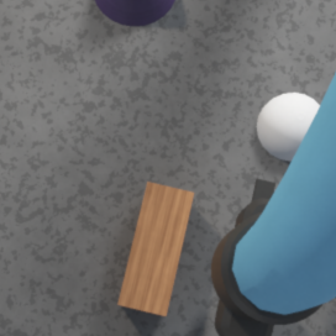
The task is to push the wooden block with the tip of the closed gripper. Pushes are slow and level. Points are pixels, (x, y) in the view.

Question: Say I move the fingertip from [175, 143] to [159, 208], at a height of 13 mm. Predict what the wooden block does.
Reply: It slides along with almost no turn.
